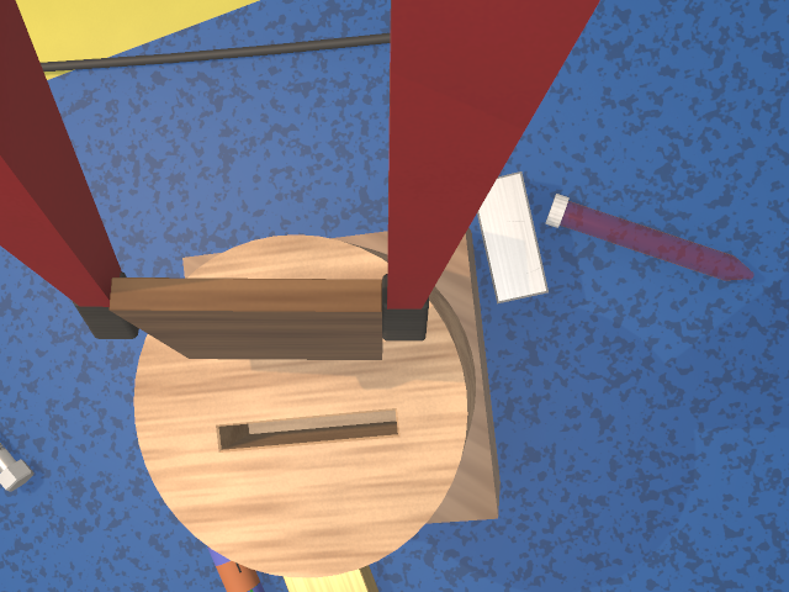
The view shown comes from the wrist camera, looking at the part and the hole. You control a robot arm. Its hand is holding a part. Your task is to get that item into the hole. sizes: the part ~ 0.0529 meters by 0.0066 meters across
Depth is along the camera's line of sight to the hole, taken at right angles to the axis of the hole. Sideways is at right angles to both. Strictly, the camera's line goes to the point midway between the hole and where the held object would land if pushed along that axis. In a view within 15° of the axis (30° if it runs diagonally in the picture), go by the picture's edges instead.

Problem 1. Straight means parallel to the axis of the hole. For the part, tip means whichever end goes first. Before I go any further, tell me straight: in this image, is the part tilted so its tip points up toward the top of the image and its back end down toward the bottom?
No

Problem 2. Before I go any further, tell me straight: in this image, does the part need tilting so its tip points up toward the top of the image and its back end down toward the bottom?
Yes

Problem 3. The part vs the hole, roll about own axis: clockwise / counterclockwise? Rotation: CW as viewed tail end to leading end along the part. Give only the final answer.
clockwise

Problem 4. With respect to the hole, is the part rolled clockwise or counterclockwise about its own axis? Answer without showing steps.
clockwise

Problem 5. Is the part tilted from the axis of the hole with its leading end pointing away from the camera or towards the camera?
away

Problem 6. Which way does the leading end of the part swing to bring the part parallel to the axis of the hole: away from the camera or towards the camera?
towards
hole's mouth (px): (306,430)
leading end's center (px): (286,347)
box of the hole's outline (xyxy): [217, 410, 397, 450]
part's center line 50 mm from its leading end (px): (257,308)
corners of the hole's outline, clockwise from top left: (217,426), (394,410), (397,434), (220,450)
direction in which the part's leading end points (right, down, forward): [-0.01, 0.22, 0.98]
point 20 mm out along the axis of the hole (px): (286,444)
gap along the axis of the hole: 11.6 mm
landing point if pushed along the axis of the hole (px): (297,344)
